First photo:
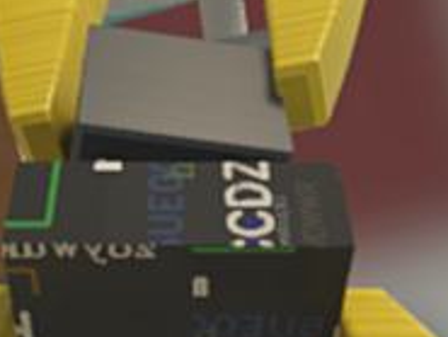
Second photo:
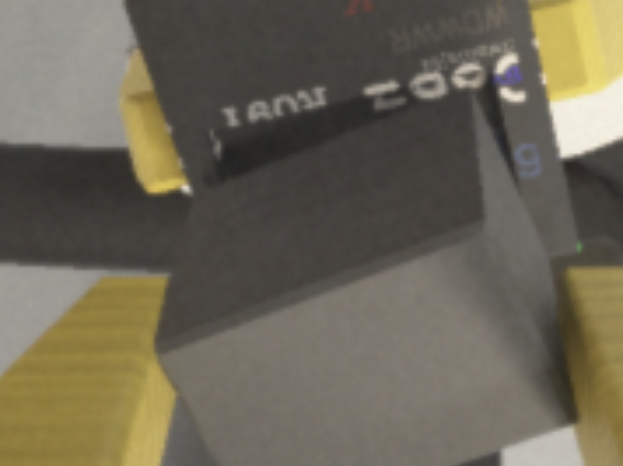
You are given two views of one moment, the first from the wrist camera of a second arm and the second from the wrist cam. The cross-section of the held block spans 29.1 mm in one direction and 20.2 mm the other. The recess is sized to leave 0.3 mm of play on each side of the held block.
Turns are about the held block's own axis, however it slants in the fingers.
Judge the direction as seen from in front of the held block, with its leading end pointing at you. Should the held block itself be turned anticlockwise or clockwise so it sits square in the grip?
anticlockwise
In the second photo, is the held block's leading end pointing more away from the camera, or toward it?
away
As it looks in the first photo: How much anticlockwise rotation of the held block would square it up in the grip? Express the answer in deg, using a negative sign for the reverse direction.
23
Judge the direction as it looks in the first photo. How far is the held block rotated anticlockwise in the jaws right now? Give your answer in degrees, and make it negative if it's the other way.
-23
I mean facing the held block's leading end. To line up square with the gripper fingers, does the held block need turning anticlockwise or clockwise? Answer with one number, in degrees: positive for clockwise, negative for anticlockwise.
-23
